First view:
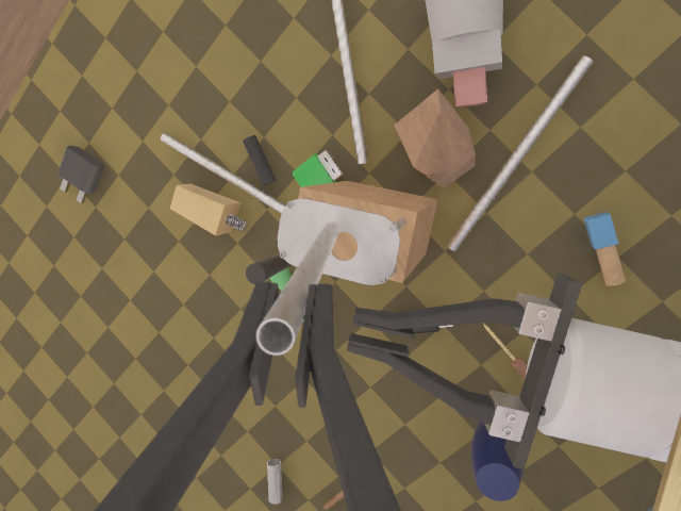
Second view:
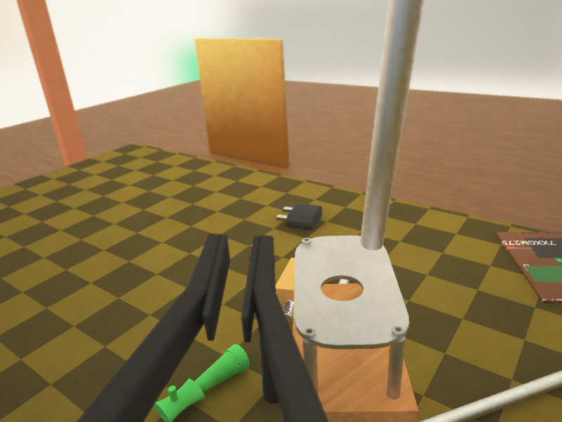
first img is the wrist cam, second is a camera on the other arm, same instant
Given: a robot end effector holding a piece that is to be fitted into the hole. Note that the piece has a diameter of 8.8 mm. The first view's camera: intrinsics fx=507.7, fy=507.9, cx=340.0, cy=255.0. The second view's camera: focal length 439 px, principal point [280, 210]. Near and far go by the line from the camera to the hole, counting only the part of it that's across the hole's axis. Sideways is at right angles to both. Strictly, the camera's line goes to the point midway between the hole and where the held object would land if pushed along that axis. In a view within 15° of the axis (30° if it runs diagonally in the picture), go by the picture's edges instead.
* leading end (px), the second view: [371, 242]
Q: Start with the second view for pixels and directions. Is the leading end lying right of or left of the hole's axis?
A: right
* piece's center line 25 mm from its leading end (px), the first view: [327, 237]
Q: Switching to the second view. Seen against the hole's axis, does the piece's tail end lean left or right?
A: right
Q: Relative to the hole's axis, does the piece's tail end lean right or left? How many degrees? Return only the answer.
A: right, 3.7 degrees
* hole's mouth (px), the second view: [341, 287]
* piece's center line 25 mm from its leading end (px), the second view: [379, 191]
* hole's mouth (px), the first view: [343, 246]
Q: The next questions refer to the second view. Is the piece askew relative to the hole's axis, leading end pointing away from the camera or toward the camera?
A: away
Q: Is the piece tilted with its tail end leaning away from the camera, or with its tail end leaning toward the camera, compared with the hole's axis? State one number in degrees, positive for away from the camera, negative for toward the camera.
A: -13.6
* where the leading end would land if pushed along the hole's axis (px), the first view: [341, 225]
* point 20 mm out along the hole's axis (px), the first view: [332, 252]
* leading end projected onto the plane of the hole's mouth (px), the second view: [370, 281]
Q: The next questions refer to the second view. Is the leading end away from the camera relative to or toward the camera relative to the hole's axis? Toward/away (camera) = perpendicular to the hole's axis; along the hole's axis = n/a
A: away
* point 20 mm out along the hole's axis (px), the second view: [342, 244]
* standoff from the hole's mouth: 18.6 mm
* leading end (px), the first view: [331, 229]
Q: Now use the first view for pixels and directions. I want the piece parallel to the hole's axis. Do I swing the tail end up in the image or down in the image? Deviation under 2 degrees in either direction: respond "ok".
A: up
